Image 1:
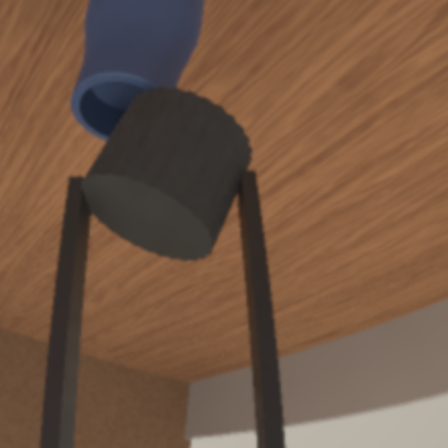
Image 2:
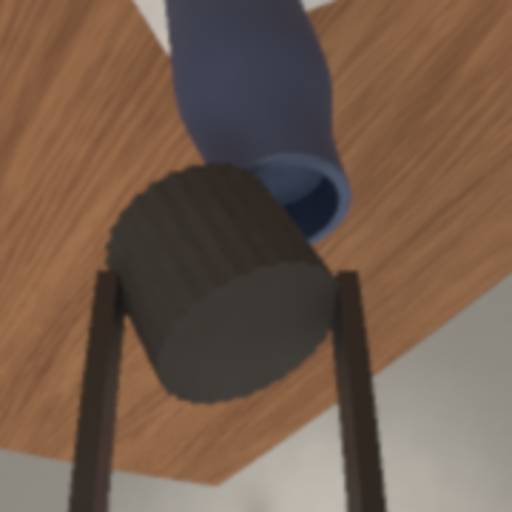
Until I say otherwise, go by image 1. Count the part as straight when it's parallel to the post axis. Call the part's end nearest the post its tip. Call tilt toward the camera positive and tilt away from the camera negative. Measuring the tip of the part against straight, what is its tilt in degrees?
+6°

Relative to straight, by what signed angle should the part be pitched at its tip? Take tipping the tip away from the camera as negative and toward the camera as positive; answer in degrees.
-6°

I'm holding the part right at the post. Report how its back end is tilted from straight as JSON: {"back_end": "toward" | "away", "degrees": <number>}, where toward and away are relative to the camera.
{"back_end": "away", "degrees": 6}

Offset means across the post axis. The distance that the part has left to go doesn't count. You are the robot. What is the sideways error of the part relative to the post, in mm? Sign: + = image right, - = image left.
+21 mm

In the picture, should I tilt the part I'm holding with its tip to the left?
Yes

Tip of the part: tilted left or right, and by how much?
Right by 17°

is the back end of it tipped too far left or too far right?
left
